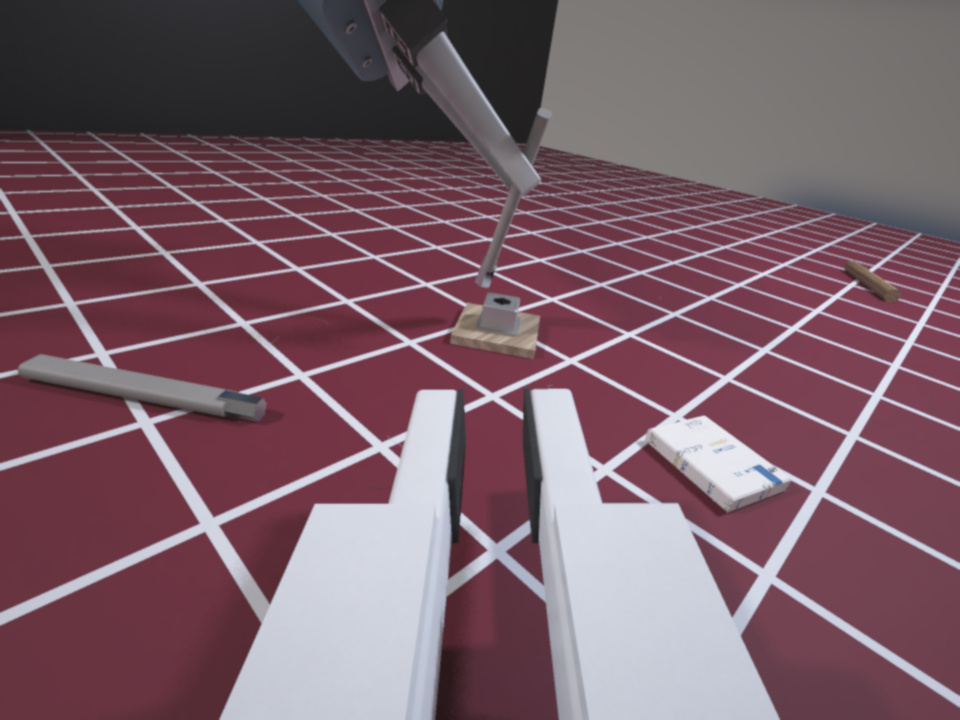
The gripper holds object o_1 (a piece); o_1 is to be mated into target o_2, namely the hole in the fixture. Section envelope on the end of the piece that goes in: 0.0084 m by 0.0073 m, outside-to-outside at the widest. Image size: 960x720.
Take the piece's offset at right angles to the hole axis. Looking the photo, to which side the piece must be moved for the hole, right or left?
Right
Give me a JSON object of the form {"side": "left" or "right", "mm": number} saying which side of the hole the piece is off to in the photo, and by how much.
{"side": "left", "mm": 10.7}
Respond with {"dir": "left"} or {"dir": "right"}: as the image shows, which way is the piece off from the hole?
{"dir": "left"}
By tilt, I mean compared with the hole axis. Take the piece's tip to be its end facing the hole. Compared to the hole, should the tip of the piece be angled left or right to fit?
Right.
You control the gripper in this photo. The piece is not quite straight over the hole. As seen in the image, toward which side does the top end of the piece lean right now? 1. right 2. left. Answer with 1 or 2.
1
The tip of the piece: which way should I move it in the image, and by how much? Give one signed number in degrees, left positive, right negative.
-11°
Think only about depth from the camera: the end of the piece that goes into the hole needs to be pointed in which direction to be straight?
Toward the camera
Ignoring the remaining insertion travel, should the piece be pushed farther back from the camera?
No.
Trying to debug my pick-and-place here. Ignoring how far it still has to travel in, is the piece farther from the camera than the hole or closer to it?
Farther
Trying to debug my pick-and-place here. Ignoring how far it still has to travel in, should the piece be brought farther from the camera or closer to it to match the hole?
Closer
